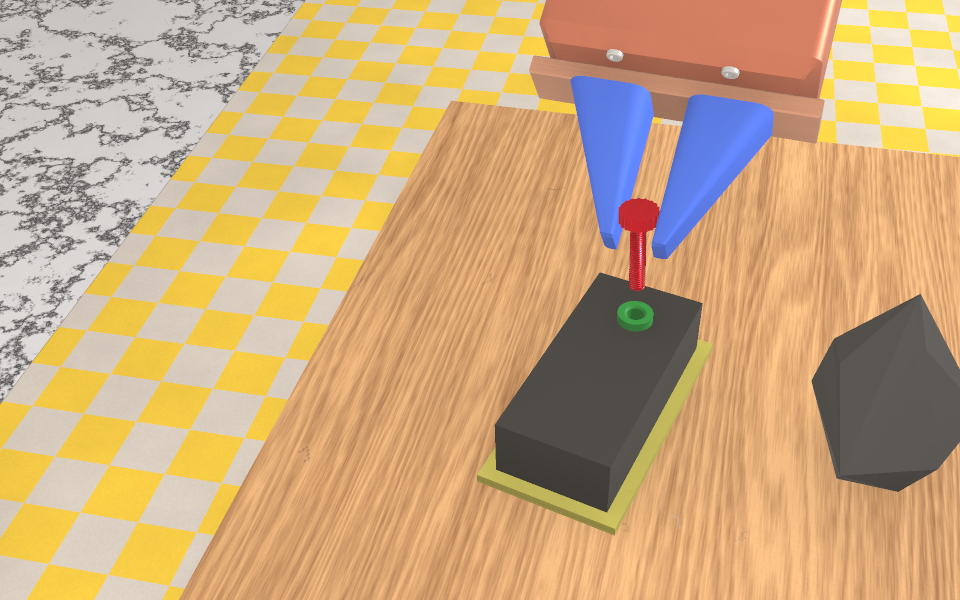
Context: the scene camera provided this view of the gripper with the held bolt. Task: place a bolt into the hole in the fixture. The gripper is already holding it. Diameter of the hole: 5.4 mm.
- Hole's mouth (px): (635, 312)
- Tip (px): (636, 286)
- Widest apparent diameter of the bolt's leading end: 16 px
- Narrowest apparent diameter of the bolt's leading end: 10 px
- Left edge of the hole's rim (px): (626, 311)
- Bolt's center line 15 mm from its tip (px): (638, 247)
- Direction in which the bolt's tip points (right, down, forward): [0.07, 0.77, 0.64]
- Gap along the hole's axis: 8.1 mm
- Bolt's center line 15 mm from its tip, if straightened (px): (640, 247)
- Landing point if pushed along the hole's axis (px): (635, 306)
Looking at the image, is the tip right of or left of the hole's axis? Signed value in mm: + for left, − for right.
0.2
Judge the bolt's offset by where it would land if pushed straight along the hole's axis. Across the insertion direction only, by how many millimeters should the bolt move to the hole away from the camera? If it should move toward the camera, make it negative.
-3.1 mm
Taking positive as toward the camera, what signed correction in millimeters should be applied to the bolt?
+3.1 mm
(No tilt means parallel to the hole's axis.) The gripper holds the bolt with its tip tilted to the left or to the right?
The tip is tilted to the right.
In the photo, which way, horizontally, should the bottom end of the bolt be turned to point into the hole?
Left
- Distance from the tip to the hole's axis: 3.1 mm
